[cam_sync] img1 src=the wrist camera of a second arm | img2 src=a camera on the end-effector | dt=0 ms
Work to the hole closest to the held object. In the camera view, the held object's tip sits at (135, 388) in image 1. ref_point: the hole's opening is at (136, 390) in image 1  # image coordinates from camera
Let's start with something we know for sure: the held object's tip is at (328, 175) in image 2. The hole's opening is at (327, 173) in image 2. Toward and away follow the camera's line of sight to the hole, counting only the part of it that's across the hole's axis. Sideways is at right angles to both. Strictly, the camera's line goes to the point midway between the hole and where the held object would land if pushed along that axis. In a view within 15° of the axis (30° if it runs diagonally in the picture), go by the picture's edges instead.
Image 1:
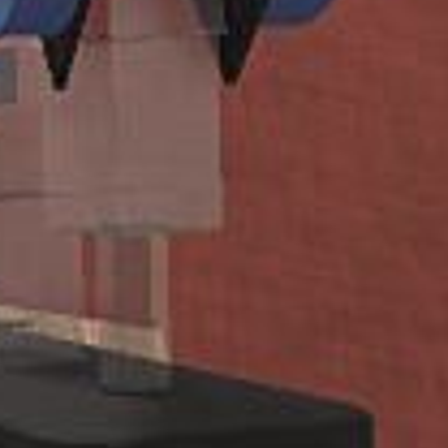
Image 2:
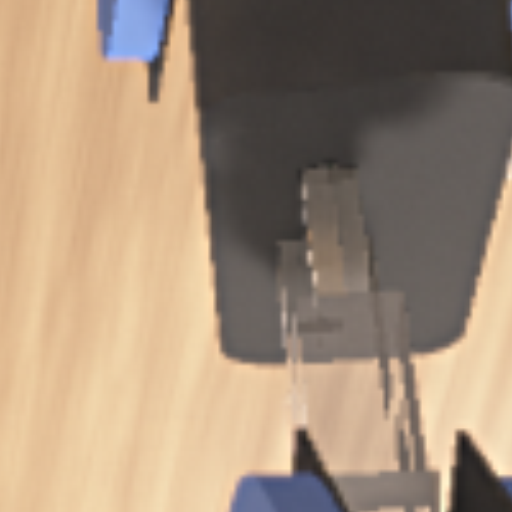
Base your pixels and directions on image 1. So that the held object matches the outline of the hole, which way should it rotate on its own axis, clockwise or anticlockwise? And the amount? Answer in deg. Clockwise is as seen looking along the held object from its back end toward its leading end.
Can't tell exactly from this view: somewhere between 25° clockwise and 4° anticlockwise. A closer look or another angle would help.
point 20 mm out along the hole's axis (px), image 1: (128, 129)
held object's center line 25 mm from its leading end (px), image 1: (125, 61)
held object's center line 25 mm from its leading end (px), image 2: (366, 472)
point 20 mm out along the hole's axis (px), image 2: (356, 407)
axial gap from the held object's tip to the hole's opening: 0.2 mm
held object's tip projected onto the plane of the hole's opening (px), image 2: (327, 173)
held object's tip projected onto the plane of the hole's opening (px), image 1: (135, 390)
